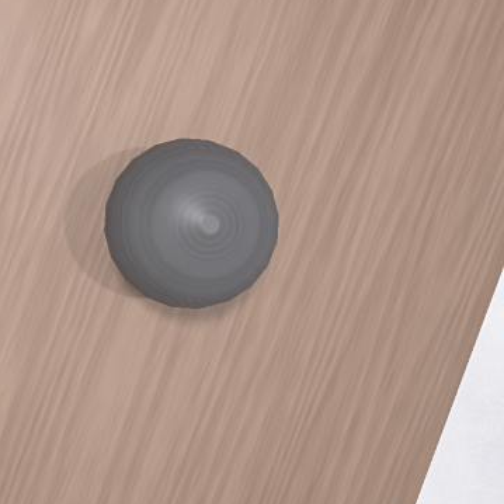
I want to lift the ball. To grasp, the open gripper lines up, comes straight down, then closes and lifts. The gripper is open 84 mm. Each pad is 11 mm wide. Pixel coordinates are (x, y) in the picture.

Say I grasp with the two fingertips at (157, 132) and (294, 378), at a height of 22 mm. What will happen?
It's held firmly, and lifts cleanly.
